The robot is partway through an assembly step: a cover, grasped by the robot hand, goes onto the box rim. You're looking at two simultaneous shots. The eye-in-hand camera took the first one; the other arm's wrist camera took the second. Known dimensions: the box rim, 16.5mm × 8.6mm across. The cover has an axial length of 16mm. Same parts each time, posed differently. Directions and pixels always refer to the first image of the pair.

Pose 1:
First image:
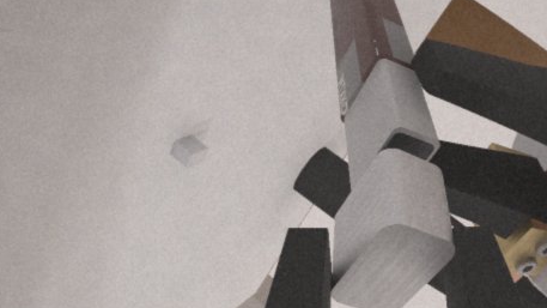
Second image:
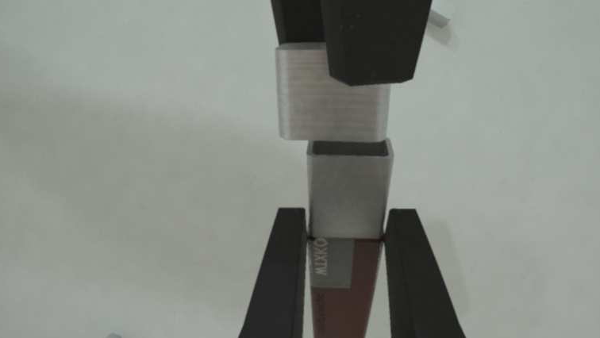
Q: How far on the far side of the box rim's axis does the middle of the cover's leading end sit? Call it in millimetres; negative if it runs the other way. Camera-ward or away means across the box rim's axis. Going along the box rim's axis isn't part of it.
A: 2.7
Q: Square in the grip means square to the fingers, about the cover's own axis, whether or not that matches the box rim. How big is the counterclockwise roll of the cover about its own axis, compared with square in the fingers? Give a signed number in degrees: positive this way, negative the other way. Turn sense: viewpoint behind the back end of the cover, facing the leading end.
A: -27.8
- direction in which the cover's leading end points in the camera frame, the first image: [0.00, -0.72, 0.70]
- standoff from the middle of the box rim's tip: 3.3 mm

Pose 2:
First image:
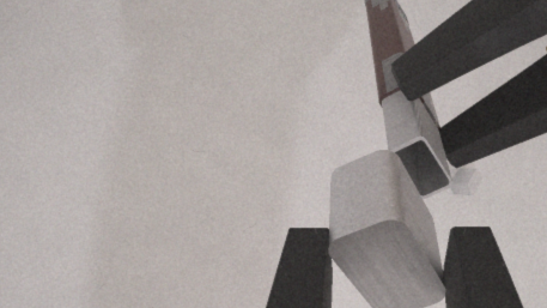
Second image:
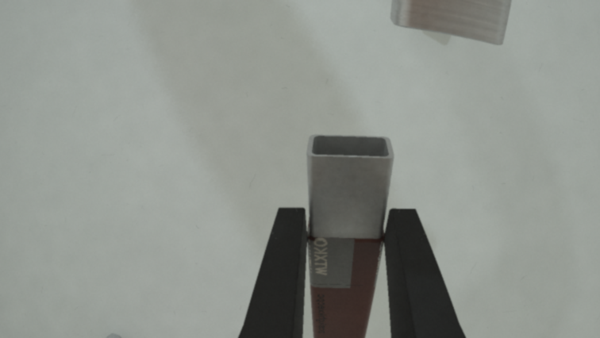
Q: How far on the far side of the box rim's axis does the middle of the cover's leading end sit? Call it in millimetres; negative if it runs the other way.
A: -14.1
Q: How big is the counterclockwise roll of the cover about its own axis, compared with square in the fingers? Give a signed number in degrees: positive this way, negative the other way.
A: 26.4
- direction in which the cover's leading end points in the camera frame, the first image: [-0.02, -0.68, 0.74]
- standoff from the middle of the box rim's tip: 23.5 mm
